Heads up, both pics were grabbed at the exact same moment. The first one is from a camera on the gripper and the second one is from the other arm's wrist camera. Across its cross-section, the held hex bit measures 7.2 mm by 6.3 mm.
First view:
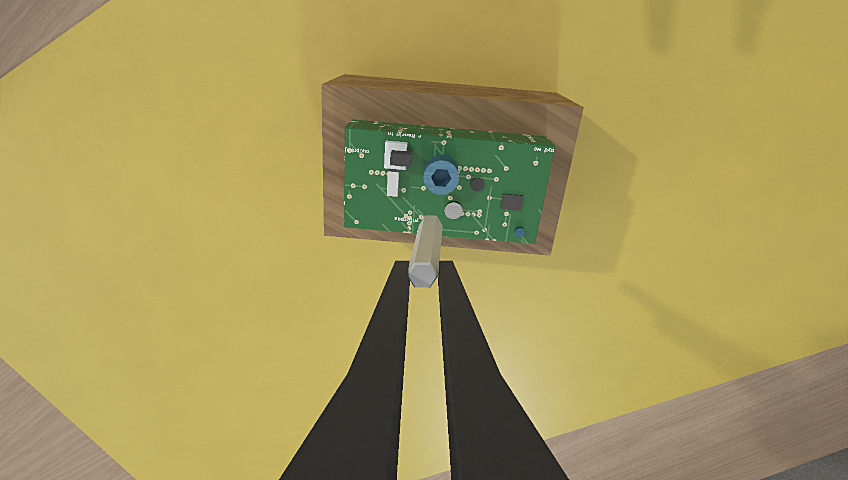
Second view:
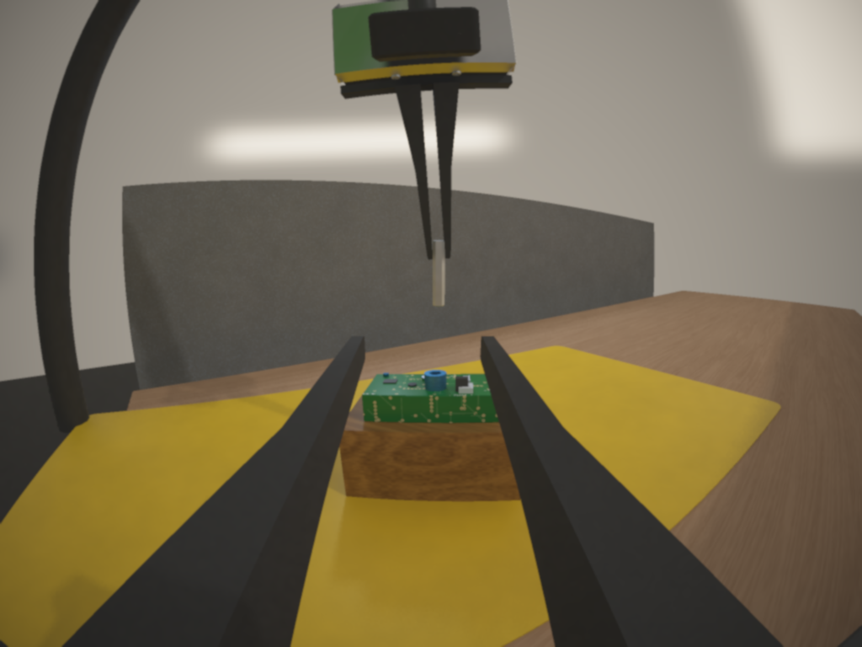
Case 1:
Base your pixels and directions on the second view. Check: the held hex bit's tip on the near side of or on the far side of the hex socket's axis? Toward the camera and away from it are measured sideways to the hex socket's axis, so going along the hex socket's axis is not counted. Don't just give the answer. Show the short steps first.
The second view: tip at (438, 305), hex socket at (435, 372)
The first view: tip at (430, 225), hex socket at (441, 177)
Let g be the gap along the axis, d the offset away from the second view's camera, and s the offset to the right in the second view
s ≈ 3.0 mm
In the second view it looks 40.4 mm out along the axis: 0.96 g + 0.3 d = 40.4
In the first view it looks 14.3 mm out along the axis: 0.29 g + 0.96 d - 0.02 s = 14.3
Solving: g = 41.3 mm, d = 2.5 mm
Answer: Far side
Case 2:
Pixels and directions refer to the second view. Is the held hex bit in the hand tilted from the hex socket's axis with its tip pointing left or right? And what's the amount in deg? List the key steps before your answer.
Tip at (438, 305)
30 mm back along its center line: (438, 255)
If it were straight, that would be at (437, 255)
The difference has a component of 1.4 px right
At about 1.69 px/mm, that's 1.4 / 1.69 = 0.8 mm
Its back end leans asin(0.8 / 30) = 2° that way, so its tip points left
Answer: Left, 2°
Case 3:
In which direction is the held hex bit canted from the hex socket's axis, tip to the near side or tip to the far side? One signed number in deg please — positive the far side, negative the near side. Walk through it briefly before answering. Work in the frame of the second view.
If it were straight, the held hex bit would be seen about 83° from end-on
It's seen about 77° from end-on
Its back end leans 83 - 77 = 6° to the near side, so its tip points to the far side
Answer: 6
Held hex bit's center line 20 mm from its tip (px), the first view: (427, 247)
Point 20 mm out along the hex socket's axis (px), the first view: (441, 195)
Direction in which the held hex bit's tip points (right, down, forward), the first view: [0.06, -0.33, 0.94]
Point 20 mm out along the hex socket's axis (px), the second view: (434, 341)
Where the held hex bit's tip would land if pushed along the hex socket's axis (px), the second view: (440, 371)
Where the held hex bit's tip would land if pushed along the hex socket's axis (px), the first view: (433, 183)
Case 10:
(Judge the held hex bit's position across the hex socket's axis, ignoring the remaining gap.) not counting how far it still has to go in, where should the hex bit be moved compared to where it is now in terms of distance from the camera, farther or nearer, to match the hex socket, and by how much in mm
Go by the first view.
nearer, 2.3 mm
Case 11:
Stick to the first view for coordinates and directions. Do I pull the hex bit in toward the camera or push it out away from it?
Pull it in toward the camera, 2.3 mm.
